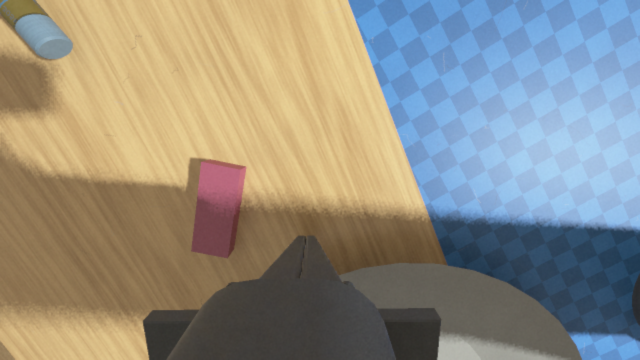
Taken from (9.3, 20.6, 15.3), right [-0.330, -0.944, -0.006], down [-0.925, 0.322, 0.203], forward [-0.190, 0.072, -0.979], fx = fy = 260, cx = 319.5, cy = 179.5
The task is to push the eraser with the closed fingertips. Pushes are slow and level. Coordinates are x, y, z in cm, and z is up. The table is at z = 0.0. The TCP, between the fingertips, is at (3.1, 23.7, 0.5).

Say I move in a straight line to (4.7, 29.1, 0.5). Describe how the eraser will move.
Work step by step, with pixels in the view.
The push goes from (306, 240) to (215, 244).
In the view, it goes mostly left.
The center of mass is at (218, 208).
The push's line passes below the center of mass.
Pushing left, below the center of mass, turns it clockwise.
Answer: It slides, and turns clockwise by about 30° (seen from above).

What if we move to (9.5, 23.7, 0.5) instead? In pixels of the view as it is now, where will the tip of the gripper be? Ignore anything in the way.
(267, 140)

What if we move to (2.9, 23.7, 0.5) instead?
(308, 243)

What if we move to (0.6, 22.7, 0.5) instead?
(334, 270)

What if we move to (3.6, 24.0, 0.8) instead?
(298, 235)
